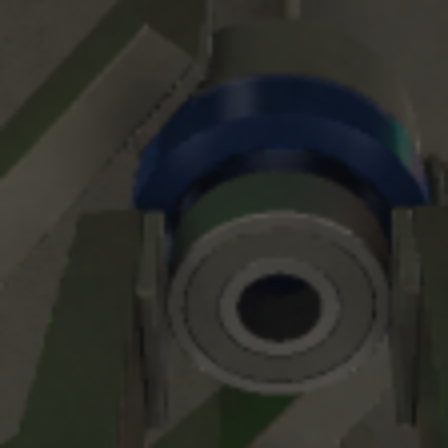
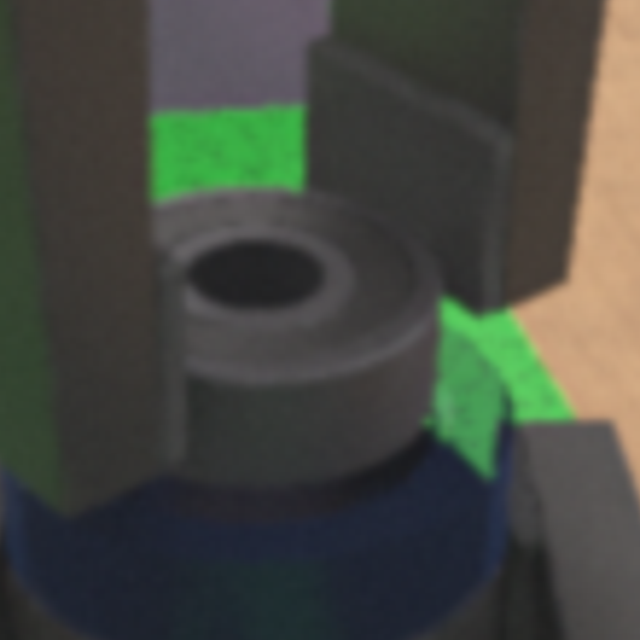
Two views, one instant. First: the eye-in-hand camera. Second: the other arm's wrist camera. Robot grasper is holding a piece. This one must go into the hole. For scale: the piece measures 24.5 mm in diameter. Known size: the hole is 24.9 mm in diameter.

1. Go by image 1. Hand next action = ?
It's lined up and straight, so guide it straight in.
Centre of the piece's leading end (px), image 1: [278, 262]
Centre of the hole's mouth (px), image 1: [280, 248]
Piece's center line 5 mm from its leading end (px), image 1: [279, 290]
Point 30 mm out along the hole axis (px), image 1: [284, 426]
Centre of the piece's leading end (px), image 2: [255, 377]
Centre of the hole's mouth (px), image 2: [255, 405]
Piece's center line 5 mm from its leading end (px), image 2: [255, 314]
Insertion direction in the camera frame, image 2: [0.00, 0.86, 0.51]
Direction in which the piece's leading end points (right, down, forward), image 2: [-0.02, 0.85, 0.53]
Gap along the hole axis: 2.4 mm
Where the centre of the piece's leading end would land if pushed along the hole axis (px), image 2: [255, 408]
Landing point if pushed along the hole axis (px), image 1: [278, 250]

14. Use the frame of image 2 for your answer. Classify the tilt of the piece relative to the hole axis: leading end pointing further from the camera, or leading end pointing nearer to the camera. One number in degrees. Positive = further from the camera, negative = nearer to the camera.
1
